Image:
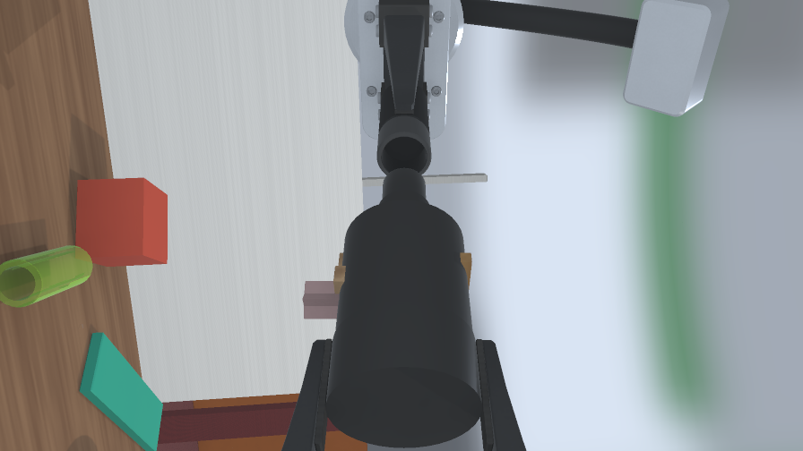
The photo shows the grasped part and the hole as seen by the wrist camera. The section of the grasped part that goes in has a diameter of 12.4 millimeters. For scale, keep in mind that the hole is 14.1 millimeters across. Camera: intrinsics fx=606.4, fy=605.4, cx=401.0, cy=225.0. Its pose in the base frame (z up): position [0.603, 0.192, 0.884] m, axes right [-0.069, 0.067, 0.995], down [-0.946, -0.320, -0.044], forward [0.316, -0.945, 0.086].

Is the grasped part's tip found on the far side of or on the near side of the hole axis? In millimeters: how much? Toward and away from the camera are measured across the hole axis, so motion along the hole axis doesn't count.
0.0 mm

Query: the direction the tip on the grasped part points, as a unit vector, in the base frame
[0.88, -0.47, 0.10]

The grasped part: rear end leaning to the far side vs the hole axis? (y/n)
yes

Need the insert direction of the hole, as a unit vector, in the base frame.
[0.78, -0.61, 0.10]
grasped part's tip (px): [404, 183]
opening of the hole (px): [404, 157]
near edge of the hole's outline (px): [404, 137]
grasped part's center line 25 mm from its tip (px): [404, 244]
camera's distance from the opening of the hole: 19.2 cm
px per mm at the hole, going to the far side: 2.9
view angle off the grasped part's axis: 39 degrees
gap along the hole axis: 16.9 mm
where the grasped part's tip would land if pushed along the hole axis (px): [404, 157]
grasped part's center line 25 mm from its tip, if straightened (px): [404, 232]
